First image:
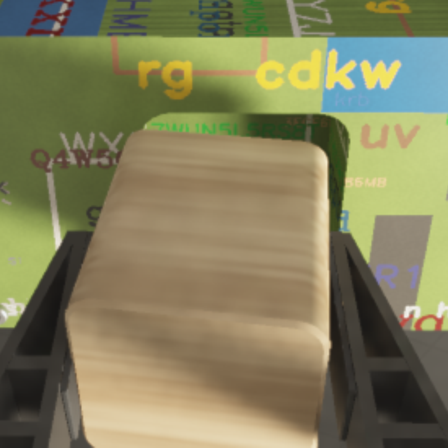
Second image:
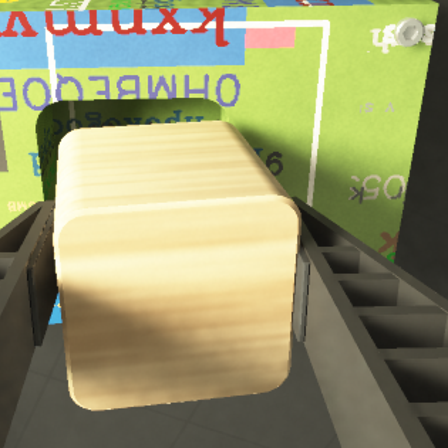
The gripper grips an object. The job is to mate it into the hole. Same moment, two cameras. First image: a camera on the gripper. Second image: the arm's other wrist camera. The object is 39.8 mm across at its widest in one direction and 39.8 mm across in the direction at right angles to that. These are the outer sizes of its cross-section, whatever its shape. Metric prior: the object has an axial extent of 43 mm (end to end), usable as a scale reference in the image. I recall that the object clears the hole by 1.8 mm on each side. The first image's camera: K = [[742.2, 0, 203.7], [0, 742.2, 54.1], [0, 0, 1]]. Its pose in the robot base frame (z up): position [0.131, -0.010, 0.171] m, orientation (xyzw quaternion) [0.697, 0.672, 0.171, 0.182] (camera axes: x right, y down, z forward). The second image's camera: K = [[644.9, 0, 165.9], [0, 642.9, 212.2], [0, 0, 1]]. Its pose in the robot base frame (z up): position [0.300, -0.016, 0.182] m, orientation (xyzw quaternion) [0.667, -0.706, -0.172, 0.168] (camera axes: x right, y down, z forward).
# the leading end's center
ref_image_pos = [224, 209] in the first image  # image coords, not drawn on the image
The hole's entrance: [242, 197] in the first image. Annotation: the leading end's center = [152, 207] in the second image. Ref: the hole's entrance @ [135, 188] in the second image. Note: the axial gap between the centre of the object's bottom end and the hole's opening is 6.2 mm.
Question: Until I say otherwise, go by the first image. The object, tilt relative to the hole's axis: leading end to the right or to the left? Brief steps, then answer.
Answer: Leading end at [224, 209]
30 mm back along its center line: [205, 330]
If it were straight, that would be at [227, 325]
The difference has a component of 22.2 px to the left
At about 5.79 px/mm, that's 22.2 / 5.79 = 3.8 mm
Its tail end leans asin(3.8 / 30) = 7° that way, so its leading end points to the right
Answer: right
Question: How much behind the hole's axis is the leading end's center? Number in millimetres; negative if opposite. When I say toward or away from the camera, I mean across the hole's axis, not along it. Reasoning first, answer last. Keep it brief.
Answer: The first image: leading end at [224, 209], hole at [242, 197]
The second image: leading end at [152, 207], hole at [135, 188]
Let g be the gap along the axis, d the offset away from the first image's camera, and s the offset to the right in the first image
s ≈ -4.0 mm
In the first image it looks 2.2 mm out along the axis: 0.64 g + 0.77 d + 0.01 s = 2.2
In the second image it looks 4.1 mm out along the axis: 0.43 g - 0.89 d + 0.15 s = 4.1
Solving: g = 6.2 mm, d = -2.3 mm
Answer: -2.3
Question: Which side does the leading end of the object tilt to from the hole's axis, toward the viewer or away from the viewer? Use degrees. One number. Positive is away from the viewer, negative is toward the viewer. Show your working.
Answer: Leading end at [224, 209]
30 mm back along its center line: [205, 330]
If it were straight, that would be at [227, 325]
The difference has a component of 5.4 px away from the viewer
At about 4.05 px/mm, that's 5.4 / 4.05 = 1.3 mm
Its tail end leans asin(1.3 / 30) = 2° that way, so its leading end points toward the viewer
Answer: -2
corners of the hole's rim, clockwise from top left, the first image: [137, 112], [353, 113], [335, 271], [146, 270]
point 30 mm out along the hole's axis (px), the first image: [249, 305]
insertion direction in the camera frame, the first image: [0.01, -0.48, 0.88]
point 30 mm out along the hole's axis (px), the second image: [129, 255]
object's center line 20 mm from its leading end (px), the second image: [164, 248]
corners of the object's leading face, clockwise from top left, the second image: [60, 132], [237, 121], [233, 273], [74, 287]
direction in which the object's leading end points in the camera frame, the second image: [-0.13, -0.41, 0.90]
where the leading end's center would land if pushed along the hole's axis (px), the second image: [153, 195]
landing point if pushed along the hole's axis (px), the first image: [223, 189]
